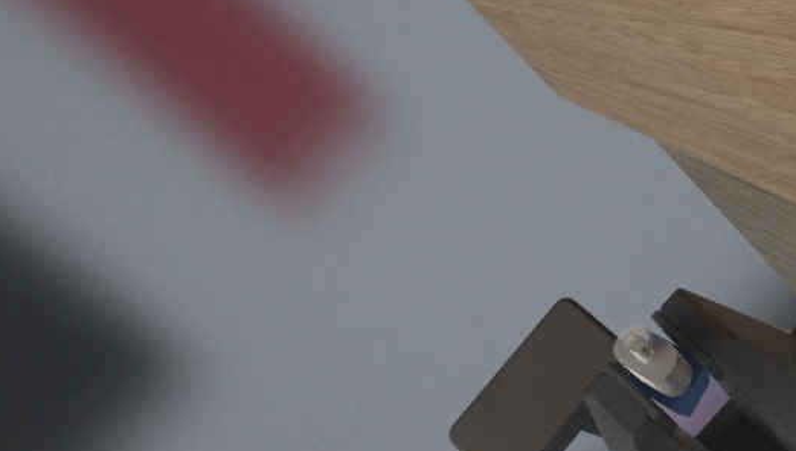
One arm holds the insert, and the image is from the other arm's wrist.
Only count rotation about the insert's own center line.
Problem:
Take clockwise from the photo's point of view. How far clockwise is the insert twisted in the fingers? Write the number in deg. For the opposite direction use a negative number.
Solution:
-12.7
